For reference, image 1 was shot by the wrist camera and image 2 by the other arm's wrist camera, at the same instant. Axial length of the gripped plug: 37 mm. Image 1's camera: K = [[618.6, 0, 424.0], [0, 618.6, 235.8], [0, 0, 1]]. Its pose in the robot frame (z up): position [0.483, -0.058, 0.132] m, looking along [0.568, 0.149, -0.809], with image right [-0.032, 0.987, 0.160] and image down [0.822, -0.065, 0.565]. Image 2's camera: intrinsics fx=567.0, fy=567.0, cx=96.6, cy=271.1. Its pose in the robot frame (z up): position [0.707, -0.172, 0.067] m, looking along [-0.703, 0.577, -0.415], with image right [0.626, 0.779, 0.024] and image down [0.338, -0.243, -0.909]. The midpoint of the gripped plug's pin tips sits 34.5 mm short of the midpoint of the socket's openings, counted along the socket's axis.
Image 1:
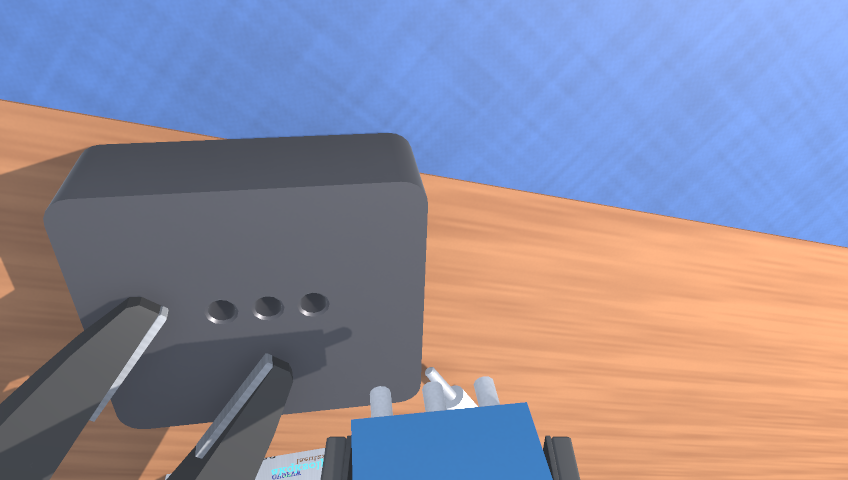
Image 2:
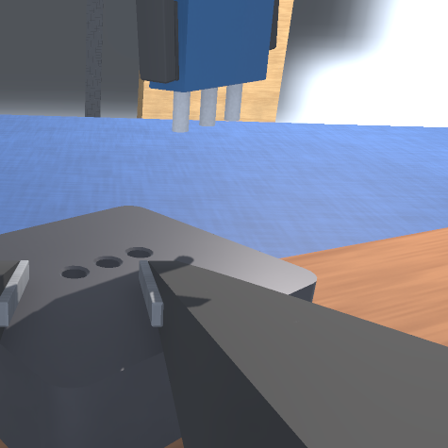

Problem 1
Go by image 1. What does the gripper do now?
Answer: Swing the gripped plug's tail end 2.2° right, pivoting on its leading end. Move the gripped plug 39 mm left and 1 mm away from the camera. Then slide it straight in.
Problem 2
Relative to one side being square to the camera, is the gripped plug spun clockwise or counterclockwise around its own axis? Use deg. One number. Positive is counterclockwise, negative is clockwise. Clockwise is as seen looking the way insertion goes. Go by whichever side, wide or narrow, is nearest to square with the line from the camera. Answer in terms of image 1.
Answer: -7.1
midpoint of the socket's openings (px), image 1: (267, 308)
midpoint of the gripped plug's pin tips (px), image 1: (432, 388)
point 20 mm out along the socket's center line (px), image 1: (264, 363)
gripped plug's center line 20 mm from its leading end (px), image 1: (445, 462)
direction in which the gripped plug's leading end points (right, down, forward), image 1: [-0.12, -0.55, 0.82]
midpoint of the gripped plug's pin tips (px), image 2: (207, 125)
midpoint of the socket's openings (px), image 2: (108, 261)
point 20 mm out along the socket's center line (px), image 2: (110, 193)
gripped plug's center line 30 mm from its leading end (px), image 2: (214, 15)
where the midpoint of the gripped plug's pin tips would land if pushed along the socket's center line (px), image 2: (196, 232)
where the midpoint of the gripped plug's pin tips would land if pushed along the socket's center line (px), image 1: (411, 292)
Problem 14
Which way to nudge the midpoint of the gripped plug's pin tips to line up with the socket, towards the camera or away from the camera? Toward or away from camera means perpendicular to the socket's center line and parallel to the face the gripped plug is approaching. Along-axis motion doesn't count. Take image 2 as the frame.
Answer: towards
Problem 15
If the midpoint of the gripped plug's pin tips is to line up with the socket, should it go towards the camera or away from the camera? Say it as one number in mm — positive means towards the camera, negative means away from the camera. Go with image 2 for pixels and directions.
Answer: 29
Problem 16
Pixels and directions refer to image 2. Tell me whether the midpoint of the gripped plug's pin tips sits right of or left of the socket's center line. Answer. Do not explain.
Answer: right
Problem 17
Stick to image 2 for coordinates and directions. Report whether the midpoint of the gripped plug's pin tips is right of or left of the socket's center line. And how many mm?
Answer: right, 26 mm
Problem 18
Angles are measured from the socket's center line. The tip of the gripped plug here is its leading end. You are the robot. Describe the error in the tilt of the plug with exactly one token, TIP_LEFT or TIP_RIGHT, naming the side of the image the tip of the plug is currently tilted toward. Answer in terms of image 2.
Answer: TIP_RIGHT
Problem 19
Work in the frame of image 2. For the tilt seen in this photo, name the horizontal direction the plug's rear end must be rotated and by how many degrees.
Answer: Right, 2.2°
